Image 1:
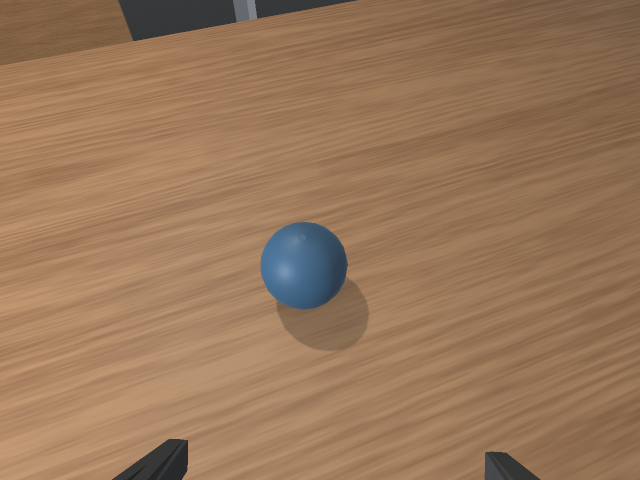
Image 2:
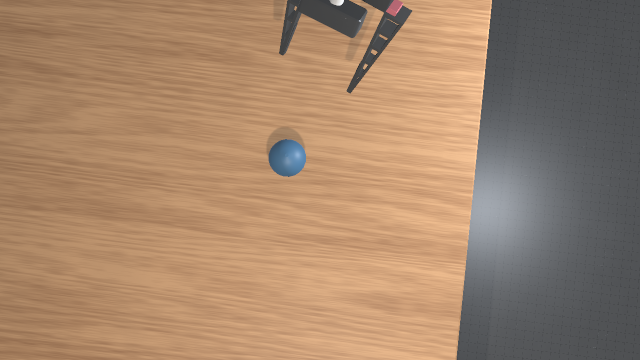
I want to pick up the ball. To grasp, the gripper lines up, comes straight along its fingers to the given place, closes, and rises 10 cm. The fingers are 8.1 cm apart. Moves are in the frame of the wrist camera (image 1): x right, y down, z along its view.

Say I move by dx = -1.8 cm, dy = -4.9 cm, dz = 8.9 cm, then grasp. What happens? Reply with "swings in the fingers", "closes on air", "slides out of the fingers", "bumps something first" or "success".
success
